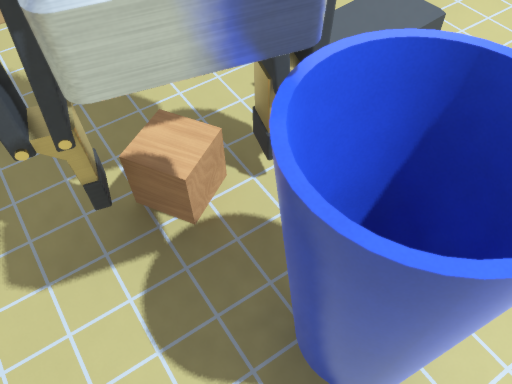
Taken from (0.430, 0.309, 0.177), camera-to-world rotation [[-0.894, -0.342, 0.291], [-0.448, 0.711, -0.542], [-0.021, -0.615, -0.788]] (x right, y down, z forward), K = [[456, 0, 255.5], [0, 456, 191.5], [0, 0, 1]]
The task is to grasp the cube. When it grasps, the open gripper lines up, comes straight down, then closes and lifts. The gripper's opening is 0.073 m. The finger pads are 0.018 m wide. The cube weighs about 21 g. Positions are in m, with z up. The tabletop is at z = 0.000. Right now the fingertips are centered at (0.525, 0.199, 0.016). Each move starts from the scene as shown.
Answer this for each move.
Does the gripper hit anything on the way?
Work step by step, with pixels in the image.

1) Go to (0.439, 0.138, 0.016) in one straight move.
Path of the gripper's tip: (187, 166) to (403, 138)
Height above the table: 0.016 m to 0.016 m
After 0.010 m, a finger hits the cube at (129, 179).
Answer: Yes

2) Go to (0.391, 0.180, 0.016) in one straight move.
Path of the gripper's tip: (187, 166) to (493, 243)
Height above the table: 0.016 m to 0.016 m
After 0.012 m, a finger hits the cube at (119, 156).
Answer: Yes

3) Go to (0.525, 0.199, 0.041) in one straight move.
Path of the gripper's tip: (187, 166) to (179, 129)
Height above the table: 0.016 m to 0.041 m
Nothing is in the way.
Answer: No

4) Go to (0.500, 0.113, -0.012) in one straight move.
Path of the gripper's tip: (187, 166) to (304, 113)
Height above the table: 0.016 m to -0.012 m
After 0.012 m, a finger hits the cube at (130, 184).
Answer: Yes
